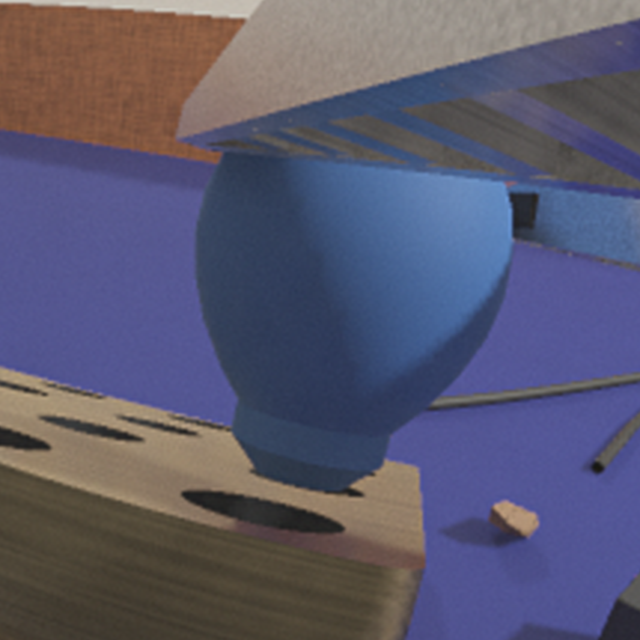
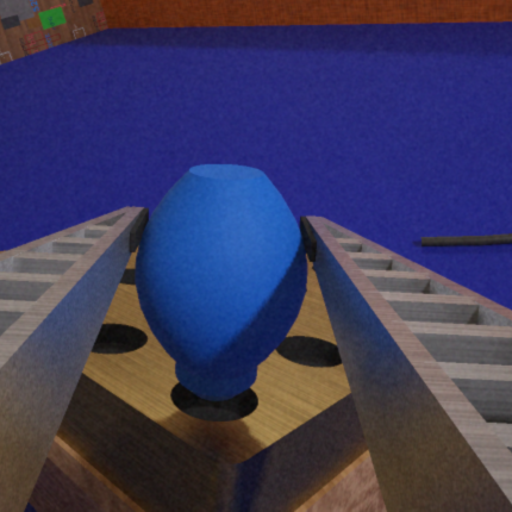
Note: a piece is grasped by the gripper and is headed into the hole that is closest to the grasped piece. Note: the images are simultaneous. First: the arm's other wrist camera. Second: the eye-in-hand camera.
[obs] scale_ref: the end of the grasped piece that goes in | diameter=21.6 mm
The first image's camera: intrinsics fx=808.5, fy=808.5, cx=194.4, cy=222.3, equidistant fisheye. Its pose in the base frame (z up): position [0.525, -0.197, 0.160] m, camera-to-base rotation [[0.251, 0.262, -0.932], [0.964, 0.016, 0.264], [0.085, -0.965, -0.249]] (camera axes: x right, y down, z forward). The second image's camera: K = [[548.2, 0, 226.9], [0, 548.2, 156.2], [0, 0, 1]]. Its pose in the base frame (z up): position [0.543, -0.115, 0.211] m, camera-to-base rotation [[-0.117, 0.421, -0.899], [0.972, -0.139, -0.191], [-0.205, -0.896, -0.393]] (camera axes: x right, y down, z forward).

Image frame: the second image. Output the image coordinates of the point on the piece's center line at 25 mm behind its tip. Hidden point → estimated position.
[220, 297]
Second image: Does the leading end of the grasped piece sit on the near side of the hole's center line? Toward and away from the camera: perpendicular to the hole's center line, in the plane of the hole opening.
yes
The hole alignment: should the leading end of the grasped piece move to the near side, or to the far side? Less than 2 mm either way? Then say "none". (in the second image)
far side
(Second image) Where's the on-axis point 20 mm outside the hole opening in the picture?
[220, 327]
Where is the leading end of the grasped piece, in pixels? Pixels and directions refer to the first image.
[299, 476]
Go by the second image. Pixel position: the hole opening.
[214, 396]
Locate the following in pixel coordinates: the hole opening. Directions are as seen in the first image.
[263, 511]
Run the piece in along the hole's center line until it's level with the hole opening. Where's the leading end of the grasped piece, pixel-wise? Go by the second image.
[213, 410]
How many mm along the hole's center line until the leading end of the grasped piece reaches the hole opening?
6.7 mm
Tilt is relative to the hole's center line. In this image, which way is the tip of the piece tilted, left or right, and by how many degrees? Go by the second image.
Right, 2.0 degrees
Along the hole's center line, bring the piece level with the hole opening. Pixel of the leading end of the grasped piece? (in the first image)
[288, 523]
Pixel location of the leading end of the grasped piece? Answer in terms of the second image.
[215, 386]
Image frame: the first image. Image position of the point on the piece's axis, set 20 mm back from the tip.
[333, 336]
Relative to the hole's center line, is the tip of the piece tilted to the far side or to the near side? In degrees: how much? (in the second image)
far side, 5.5 degrees
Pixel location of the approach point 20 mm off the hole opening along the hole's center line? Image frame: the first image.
[293, 378]
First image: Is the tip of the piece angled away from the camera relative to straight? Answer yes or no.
yes
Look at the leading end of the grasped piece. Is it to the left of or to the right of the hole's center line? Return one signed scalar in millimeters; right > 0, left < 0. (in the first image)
3.9
